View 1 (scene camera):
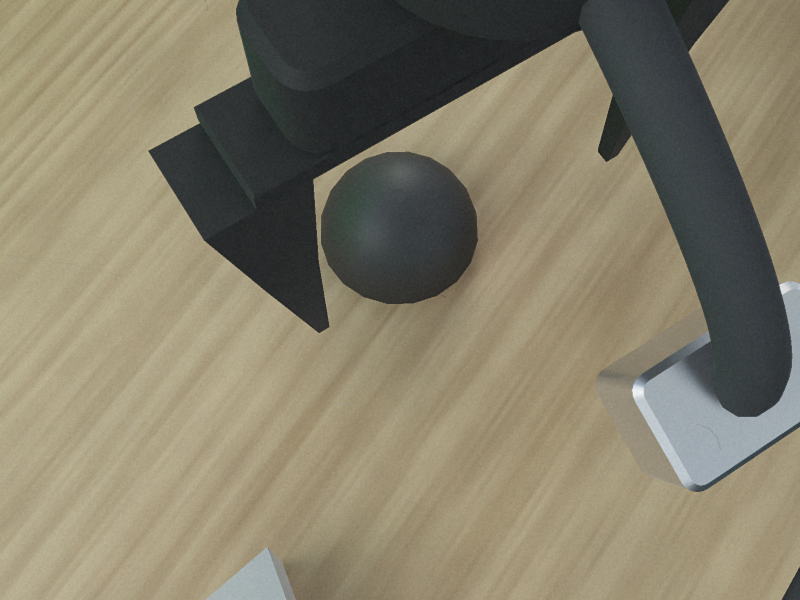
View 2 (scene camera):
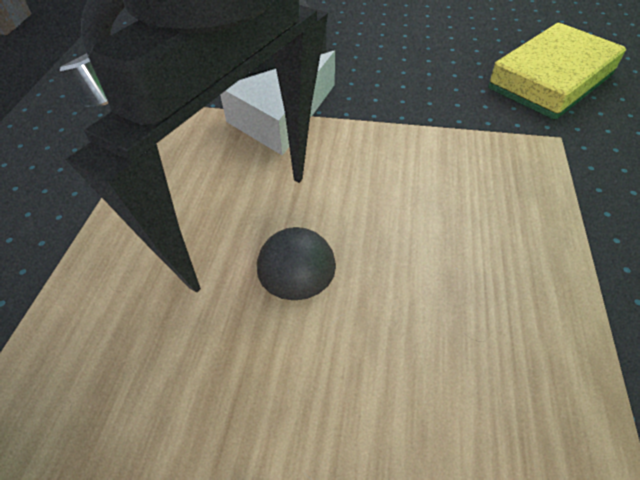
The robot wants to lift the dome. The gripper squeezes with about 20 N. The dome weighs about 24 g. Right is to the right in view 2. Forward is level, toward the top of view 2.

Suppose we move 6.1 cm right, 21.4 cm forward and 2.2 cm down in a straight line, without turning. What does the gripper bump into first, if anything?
The triangular block
